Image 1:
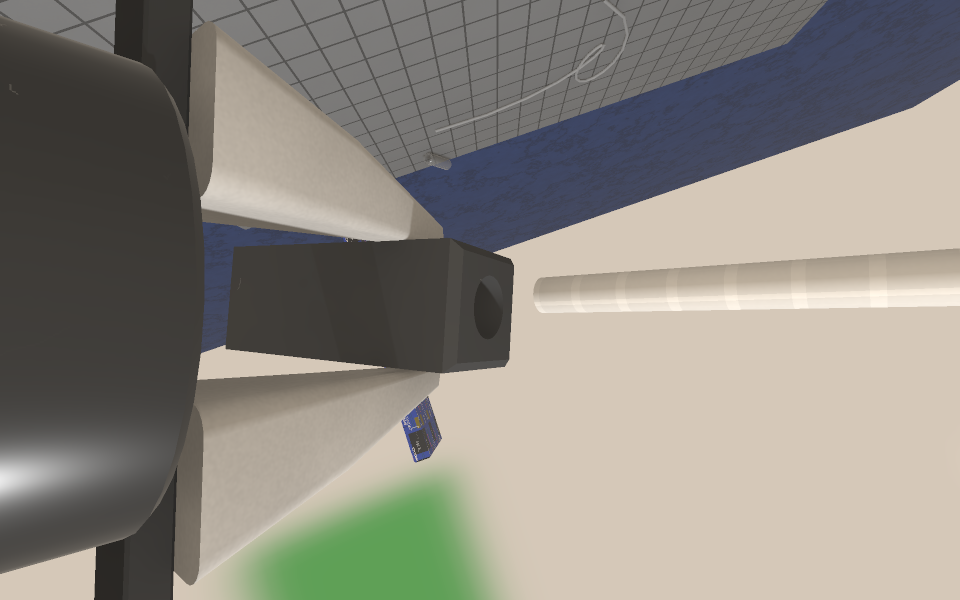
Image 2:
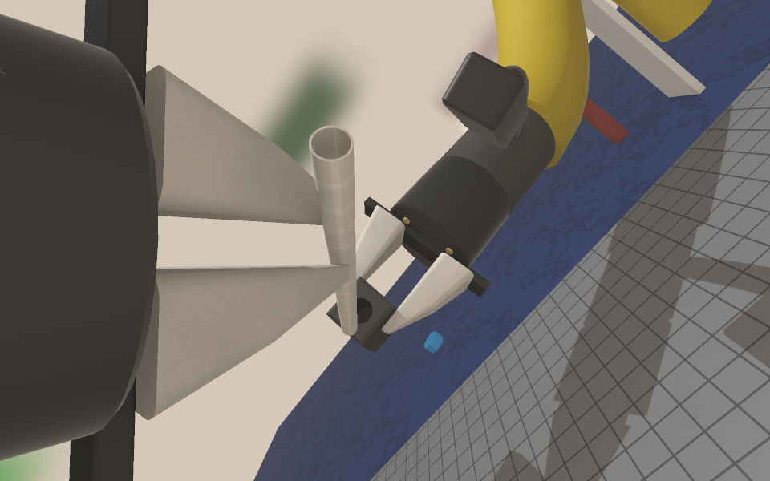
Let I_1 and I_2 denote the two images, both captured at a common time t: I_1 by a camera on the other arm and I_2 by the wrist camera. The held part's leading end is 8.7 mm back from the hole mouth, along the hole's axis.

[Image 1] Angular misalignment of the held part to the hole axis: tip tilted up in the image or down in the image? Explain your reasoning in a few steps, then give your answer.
Tip at (542, 295)
50 mm back along its center line: (789, 284)
If it were straight, that would be at (790, 300)
The difference has a component of 14.5 px up in the image
At about 5.51 px/mm, that's 14.5 / 5.51 = 2.6 mm
Its back end leans asin(2.6 / 50) = 3° that way, so its tip points down in the image
So: down

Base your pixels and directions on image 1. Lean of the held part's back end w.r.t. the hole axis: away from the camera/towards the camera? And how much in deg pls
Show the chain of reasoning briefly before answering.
If it were straight, the held part would be seen about 69° from end-on
It's seen about 58° from end-on
Its back end leans 69 - 58 = 11° towards the camera, so its tip points away from the camera
So: towards, 11 degrees

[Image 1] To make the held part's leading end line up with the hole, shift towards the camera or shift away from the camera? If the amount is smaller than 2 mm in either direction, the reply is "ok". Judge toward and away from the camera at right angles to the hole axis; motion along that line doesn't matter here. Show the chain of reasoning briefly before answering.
Image 1: tip at (542, 295), hole at (489, 307)
Image 2: tip at (349, 327), hole at (360, 310)
Let g be the gap along the axis, d the offset away from image 1's camera, and s the offset downward in image 1
s ≈ -3.2 mm
In image 1 it looks 12.6 mm out along the axis: 0.89 g + 0.46 d + 0.01 s = 12.6
In image 2 it looks 10.4 mm across the axis (down is positive): 1.0 d + 0.09 s = 10.4
Solving: g = 8.7 mm, d = 10.7 mm
So: towards

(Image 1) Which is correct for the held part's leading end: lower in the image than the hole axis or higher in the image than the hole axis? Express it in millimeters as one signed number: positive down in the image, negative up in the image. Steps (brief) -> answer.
Tip at (542, 295), hole at (489, 307)
Gap along the axis ≈ 8.7 mm
Pushed straight in, it lands at (509, 294)
Its miss has a component of 13.4 px up in the image
Scale that way ≈ 4.24 px/mm
Offset = 13.4 / 4.24 = 3.2 mm
So: -3.2
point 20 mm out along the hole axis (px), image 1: (575, 310)
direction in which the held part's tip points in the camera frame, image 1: [-0.78, 0.03, 0.63]
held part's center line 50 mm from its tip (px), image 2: (346, 300)
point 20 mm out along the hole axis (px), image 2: (353, 304)
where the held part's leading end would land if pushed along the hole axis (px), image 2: (352, 329)

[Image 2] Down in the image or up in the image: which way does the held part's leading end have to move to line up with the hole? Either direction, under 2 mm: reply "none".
up

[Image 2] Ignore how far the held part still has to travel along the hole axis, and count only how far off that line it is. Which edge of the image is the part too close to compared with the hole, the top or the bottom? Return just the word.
bottom
